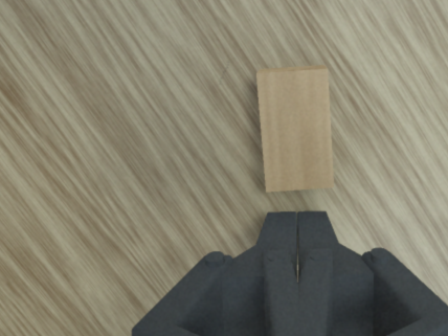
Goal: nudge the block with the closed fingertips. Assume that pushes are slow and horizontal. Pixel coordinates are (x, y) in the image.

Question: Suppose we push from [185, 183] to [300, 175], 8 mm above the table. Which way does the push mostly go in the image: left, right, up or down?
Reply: right

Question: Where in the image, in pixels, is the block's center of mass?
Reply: [296, 126]

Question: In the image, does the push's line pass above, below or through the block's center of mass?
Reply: Below it

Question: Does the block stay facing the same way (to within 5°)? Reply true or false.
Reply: false
